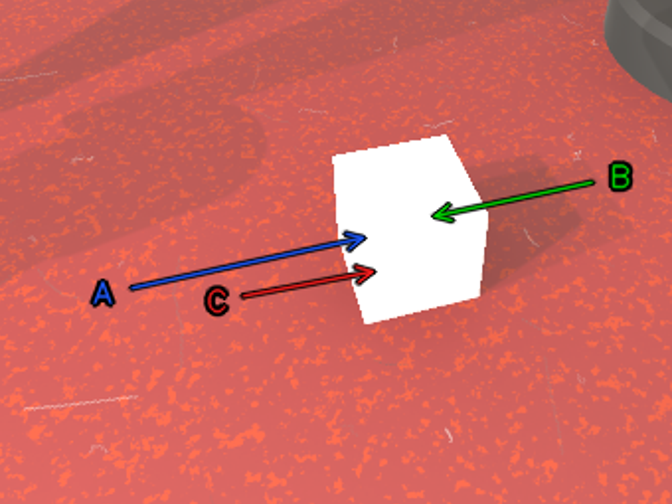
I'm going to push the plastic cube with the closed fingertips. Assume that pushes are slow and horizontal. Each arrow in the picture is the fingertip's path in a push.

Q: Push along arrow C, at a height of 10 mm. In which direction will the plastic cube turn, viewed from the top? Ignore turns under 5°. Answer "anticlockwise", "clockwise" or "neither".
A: anticlockwise
